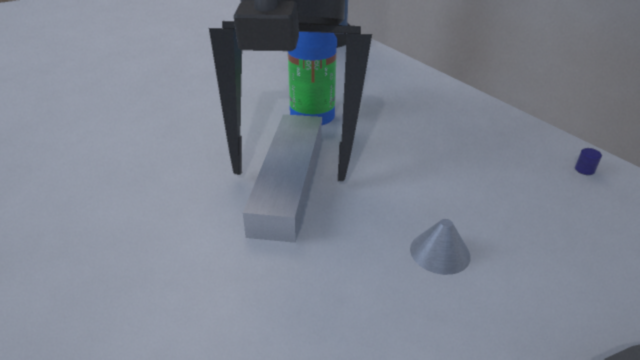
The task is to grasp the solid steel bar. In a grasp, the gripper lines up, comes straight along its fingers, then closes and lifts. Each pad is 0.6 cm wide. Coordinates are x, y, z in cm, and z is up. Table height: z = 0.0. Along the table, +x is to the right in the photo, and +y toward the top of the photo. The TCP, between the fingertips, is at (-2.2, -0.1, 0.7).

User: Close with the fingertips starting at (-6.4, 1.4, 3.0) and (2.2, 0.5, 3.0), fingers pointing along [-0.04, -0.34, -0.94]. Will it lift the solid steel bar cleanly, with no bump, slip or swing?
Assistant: No.
